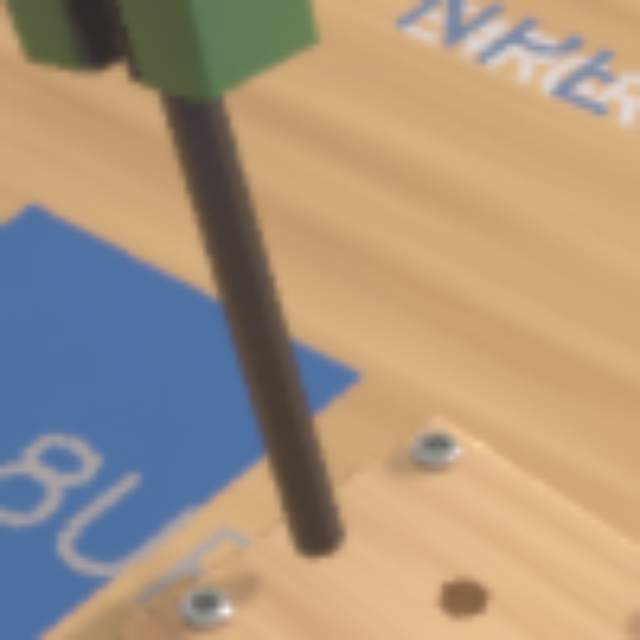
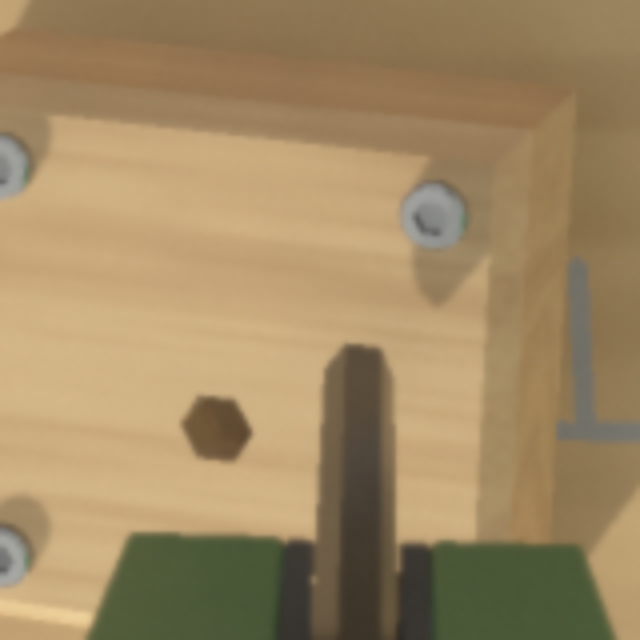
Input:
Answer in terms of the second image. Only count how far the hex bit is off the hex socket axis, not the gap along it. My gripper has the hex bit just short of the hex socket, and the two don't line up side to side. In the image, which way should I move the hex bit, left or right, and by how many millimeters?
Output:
Left, 10.8 mm
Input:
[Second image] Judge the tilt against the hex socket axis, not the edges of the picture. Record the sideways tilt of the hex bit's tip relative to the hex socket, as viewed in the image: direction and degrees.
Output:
Left, 15.9°
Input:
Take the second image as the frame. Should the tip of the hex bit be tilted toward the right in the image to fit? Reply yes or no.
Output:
yes
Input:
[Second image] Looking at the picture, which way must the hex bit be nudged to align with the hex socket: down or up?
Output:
Down
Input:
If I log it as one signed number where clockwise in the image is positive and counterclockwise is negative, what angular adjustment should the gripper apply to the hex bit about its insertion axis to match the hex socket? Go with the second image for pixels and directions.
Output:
-6.2°
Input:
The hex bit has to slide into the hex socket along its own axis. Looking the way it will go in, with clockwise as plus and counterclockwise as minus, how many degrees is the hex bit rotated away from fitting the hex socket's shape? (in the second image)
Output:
+6.2°
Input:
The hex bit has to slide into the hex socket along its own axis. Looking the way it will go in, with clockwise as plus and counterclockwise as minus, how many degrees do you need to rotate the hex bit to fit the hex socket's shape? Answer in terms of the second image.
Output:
-6.2°
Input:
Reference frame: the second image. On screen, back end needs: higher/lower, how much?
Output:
Higher, 1.8°
